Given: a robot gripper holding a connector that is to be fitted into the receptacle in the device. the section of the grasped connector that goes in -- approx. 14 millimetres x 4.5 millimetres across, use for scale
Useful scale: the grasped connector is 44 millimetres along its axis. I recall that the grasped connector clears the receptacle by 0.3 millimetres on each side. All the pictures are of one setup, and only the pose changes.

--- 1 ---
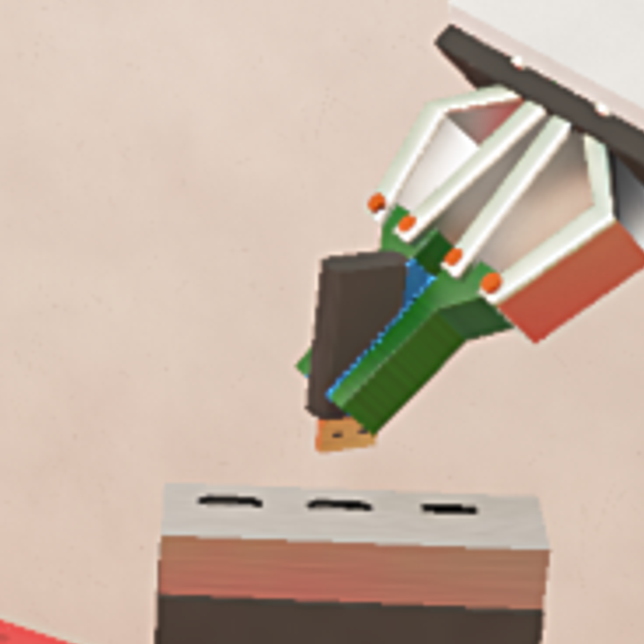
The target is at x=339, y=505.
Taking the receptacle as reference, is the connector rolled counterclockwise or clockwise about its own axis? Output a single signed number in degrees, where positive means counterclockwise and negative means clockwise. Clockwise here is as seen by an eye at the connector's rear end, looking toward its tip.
25
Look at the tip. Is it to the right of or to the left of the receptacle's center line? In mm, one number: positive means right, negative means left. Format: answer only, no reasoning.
0

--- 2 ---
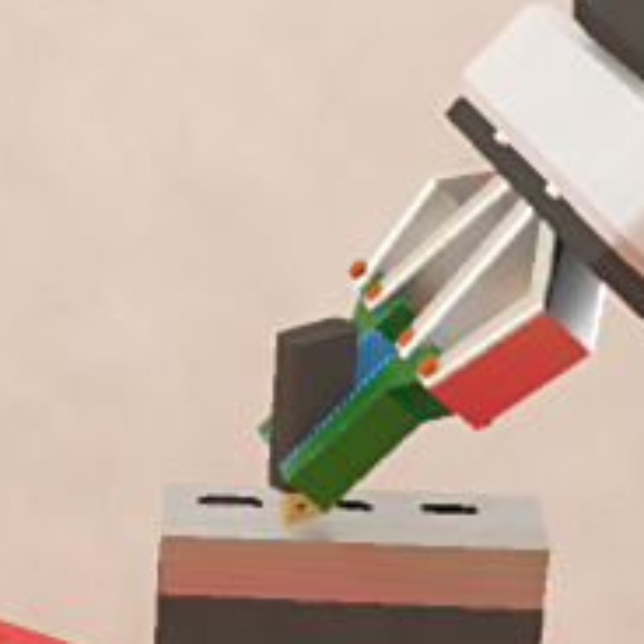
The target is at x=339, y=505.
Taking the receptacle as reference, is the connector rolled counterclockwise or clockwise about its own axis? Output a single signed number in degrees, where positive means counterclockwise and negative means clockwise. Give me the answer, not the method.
39
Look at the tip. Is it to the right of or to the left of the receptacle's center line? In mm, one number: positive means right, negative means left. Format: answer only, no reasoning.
-8

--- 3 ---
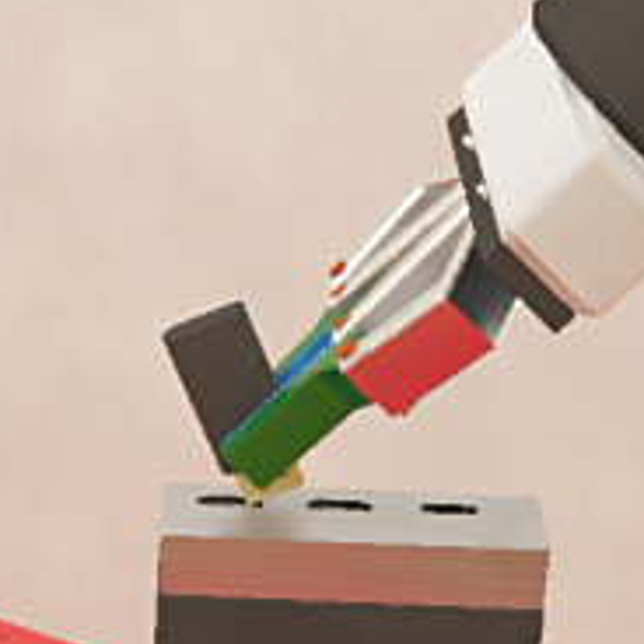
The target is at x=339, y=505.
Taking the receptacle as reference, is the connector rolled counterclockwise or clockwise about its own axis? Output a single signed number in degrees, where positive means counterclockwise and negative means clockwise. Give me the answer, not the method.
0
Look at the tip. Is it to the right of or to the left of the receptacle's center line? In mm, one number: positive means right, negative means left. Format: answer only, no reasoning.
-14

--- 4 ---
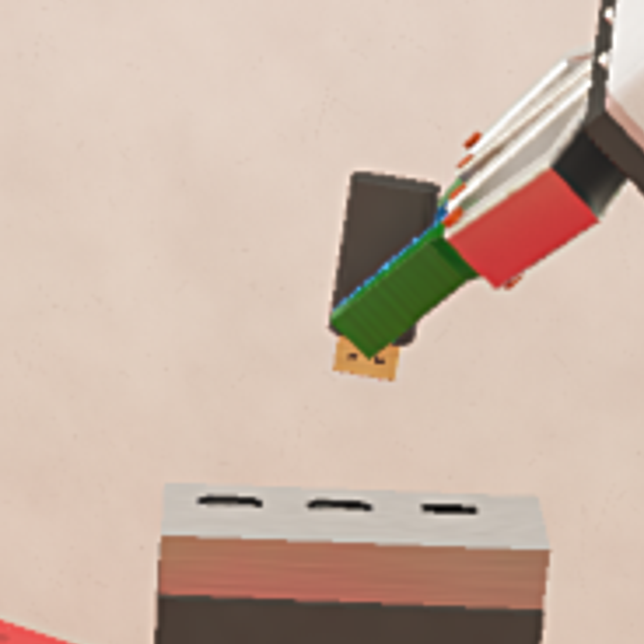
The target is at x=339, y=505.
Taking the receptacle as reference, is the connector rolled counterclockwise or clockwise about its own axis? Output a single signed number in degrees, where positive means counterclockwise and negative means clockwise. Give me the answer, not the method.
-13
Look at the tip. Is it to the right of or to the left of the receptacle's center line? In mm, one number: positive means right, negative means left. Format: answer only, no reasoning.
3

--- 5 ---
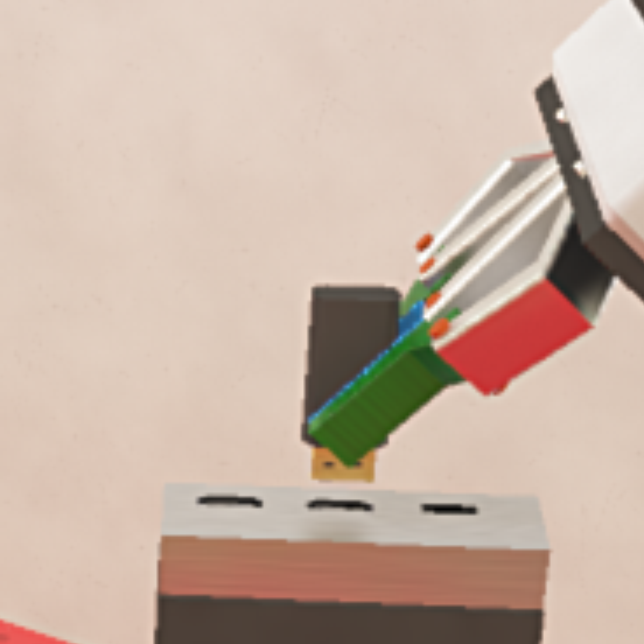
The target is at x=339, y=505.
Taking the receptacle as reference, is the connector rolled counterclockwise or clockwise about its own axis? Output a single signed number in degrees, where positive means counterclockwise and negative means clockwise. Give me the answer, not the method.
0
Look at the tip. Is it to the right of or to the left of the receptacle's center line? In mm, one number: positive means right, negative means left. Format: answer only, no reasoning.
0
